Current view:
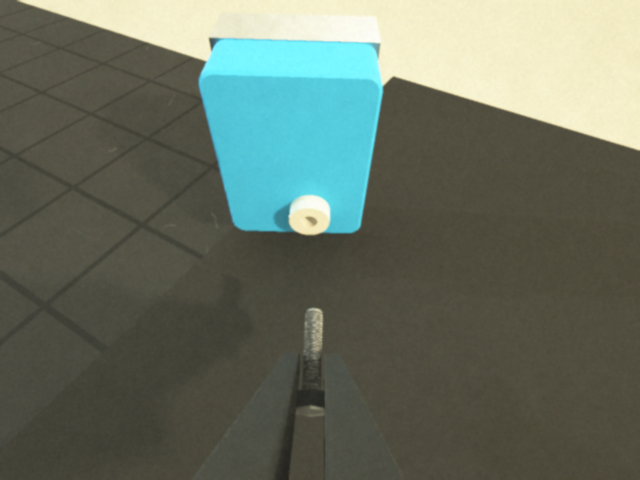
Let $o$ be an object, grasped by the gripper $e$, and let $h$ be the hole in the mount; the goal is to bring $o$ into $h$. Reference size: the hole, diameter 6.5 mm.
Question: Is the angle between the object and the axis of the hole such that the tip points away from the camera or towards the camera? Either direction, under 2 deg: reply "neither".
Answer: neither

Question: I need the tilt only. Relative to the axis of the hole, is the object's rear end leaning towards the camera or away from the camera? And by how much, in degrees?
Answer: 0 deg
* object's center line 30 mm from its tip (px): (310, 405)
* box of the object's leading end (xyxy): [305, 308, 322, 316]
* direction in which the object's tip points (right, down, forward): [0.02, -0.78, 0.63]
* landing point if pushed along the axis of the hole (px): (316, 230)
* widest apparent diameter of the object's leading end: 17 px
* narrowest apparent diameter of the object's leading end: 8 px

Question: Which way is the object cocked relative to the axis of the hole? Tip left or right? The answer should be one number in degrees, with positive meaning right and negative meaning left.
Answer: 0
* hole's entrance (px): (309, 221)
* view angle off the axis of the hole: 48 deg
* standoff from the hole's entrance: 37.3 mm

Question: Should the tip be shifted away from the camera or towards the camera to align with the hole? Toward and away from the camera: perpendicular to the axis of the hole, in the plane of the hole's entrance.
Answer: towards
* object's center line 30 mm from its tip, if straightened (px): (311, 405)
